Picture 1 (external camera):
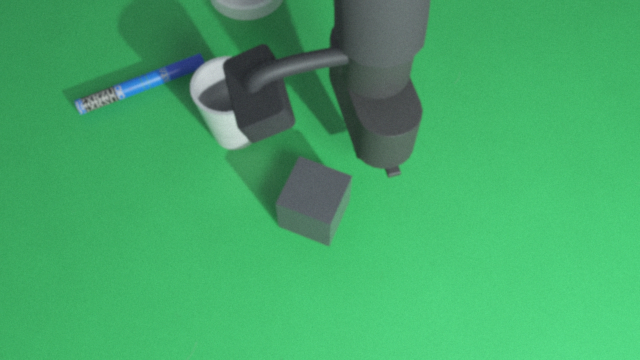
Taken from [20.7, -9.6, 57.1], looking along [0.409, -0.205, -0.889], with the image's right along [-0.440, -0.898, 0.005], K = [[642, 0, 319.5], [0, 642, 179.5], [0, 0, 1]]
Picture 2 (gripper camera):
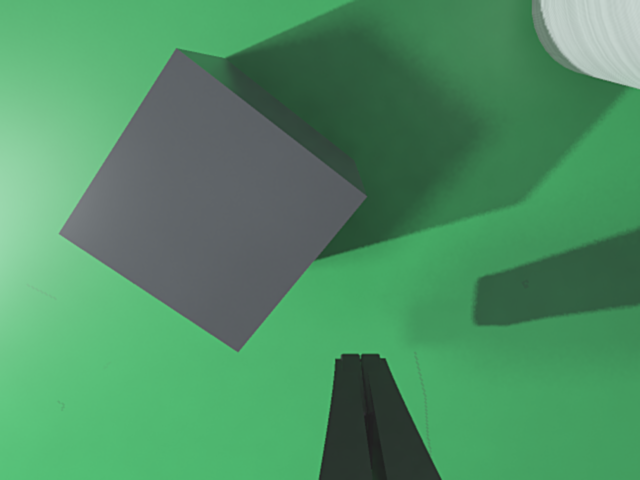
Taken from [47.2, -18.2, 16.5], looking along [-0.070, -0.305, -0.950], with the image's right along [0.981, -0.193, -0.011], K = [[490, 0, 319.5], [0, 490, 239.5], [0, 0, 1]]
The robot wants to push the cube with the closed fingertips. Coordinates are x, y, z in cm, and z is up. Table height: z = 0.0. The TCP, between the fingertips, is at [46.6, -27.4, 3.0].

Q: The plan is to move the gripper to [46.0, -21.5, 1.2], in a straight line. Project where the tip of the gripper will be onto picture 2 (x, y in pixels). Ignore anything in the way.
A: [309, 193]

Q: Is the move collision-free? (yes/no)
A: no
